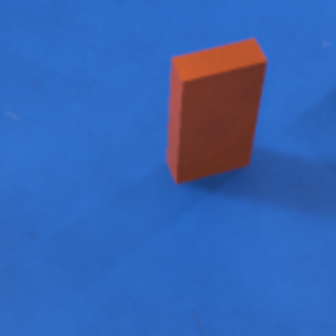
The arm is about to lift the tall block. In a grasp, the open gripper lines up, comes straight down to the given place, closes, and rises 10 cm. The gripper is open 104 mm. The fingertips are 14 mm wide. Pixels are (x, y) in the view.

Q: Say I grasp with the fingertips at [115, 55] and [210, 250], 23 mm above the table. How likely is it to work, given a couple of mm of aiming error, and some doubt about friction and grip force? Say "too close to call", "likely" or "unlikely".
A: too close to call
